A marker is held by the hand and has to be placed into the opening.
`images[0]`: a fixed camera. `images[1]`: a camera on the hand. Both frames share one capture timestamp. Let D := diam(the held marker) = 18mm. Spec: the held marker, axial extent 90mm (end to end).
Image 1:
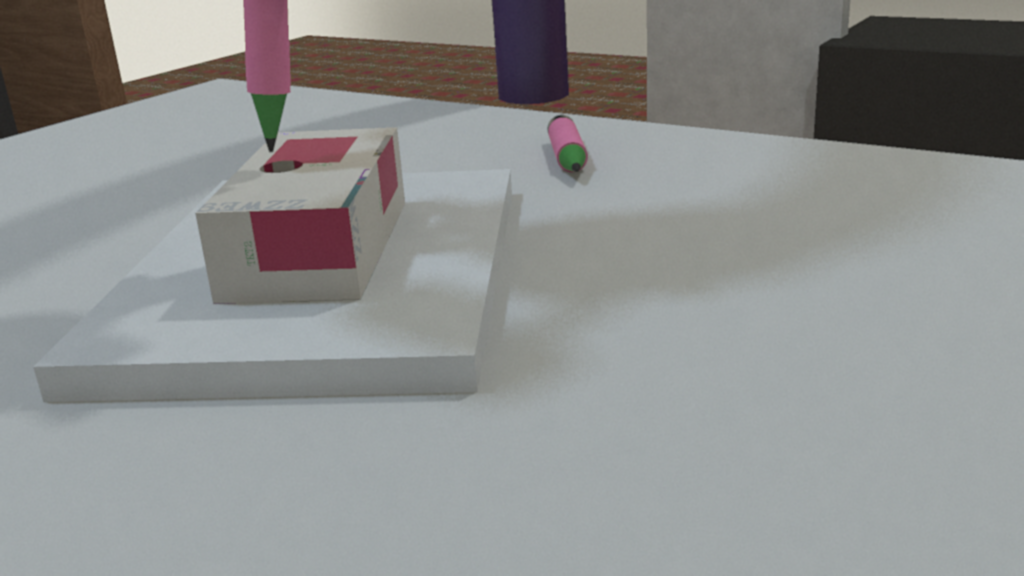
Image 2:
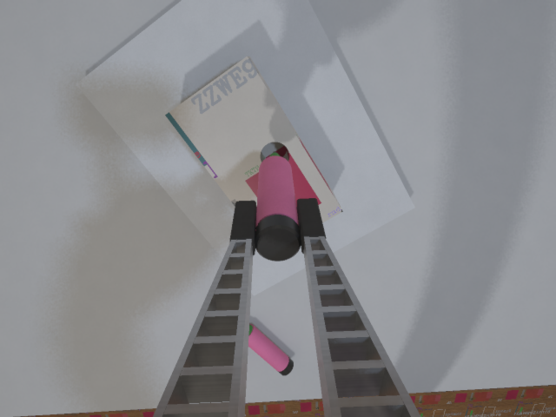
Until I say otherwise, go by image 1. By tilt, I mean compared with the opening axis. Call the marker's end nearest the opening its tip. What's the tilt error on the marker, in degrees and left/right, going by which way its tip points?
7° left

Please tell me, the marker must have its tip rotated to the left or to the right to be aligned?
To the right.

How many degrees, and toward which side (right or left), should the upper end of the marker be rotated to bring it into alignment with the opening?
7° to the left

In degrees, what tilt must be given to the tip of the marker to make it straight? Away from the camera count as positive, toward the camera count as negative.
+5°

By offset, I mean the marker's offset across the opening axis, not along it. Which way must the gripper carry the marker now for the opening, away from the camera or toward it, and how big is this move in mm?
Away from the camera, 3.2 mm.

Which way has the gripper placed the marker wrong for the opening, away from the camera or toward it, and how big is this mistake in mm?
Toward the camera, 3.2 mm.

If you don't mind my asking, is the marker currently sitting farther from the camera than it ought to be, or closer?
closer

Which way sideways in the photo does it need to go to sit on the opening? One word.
right
